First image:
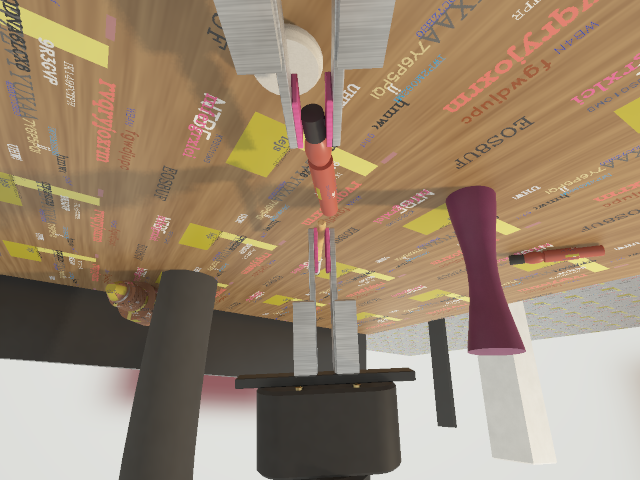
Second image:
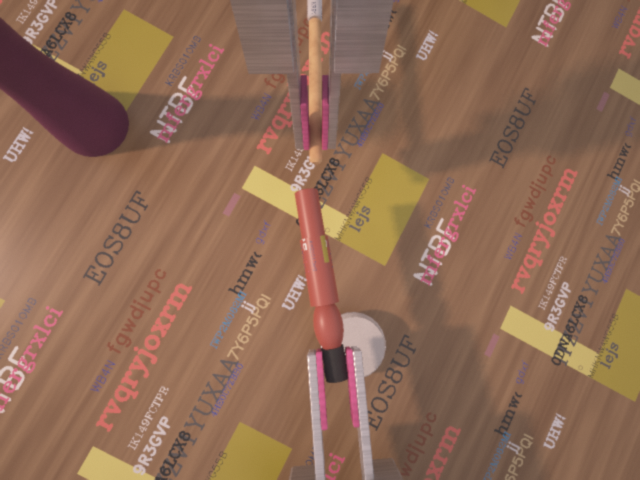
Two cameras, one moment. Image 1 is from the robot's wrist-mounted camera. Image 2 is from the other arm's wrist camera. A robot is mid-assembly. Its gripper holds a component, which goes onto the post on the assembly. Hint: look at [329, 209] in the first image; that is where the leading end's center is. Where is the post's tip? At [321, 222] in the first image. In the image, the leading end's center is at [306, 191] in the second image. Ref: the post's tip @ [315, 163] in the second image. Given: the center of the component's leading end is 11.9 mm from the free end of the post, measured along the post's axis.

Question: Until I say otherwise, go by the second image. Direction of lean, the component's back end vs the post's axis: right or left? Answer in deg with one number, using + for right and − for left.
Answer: 9

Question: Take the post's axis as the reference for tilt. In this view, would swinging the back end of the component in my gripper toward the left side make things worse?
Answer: No

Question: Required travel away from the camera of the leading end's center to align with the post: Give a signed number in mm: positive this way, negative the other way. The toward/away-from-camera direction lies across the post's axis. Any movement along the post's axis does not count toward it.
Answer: -3.6

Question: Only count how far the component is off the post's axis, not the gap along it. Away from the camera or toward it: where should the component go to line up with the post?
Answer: Toward it

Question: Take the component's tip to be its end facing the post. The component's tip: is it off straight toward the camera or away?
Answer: Toward, by 2°.

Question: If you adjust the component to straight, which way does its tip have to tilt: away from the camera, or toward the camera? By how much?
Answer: Away from the camera, 2 degrees

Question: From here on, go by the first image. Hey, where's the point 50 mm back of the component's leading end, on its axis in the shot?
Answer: [320, 160]

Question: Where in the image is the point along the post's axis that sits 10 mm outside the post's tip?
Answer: [322, 215]

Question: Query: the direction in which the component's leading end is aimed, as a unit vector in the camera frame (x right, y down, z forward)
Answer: [0.11, 0.41, 0.91]

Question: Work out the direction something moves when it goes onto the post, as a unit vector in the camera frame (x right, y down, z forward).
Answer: [-0.05, 0.39, 0.92]

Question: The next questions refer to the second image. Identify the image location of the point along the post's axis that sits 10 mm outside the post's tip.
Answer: [315, 185]

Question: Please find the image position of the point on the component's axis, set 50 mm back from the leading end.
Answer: [324, 303]

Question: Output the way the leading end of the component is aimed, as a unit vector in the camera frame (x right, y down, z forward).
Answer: [-0.17, -0.98, 0.09]

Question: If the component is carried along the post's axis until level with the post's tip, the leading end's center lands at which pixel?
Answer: [305, 165]

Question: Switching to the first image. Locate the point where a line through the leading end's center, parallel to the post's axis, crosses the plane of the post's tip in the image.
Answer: [328, 217]
